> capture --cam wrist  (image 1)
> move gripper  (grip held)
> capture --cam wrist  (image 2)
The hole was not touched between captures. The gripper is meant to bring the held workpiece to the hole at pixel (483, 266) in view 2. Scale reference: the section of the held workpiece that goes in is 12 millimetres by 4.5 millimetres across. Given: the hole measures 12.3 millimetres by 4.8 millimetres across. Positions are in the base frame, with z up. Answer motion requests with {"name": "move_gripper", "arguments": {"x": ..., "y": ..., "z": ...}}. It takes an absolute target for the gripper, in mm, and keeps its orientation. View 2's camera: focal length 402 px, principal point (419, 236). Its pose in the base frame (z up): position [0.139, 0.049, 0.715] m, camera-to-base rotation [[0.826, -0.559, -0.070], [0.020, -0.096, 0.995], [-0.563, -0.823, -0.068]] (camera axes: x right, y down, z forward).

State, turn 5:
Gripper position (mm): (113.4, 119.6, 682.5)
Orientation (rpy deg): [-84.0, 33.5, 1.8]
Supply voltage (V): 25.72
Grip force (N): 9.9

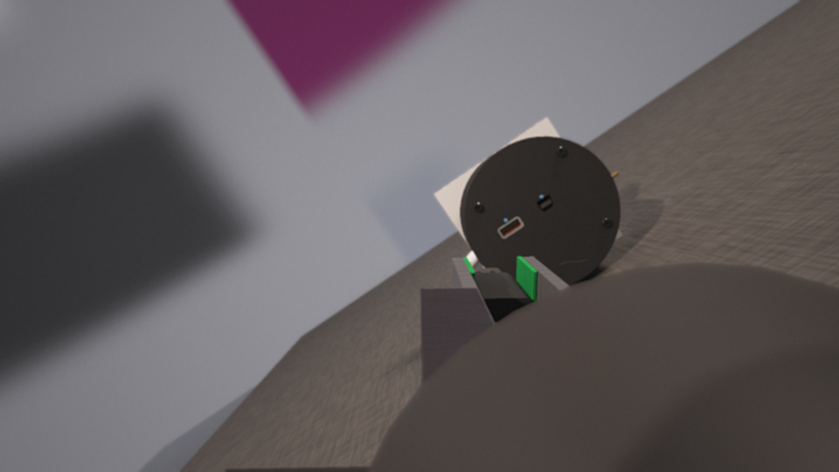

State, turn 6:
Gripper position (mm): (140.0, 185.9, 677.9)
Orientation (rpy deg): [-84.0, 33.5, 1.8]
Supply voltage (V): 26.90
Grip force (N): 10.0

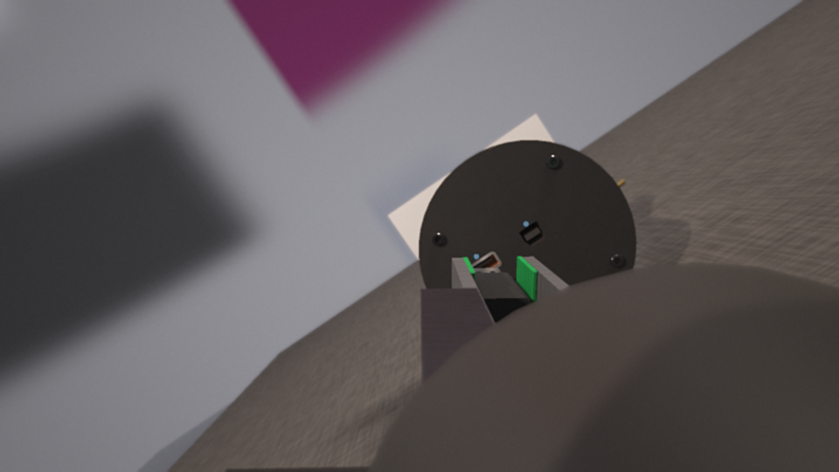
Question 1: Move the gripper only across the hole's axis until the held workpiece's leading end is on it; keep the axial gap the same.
{"name": "move_gripper", "arguments": {"x": 141.5, "y": 185.9, "z": 677.9}}

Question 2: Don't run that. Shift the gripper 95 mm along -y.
{"name": "move_gripper", "arguments": {"x": 140.0, "y": 90.9, "z": 677.9}}
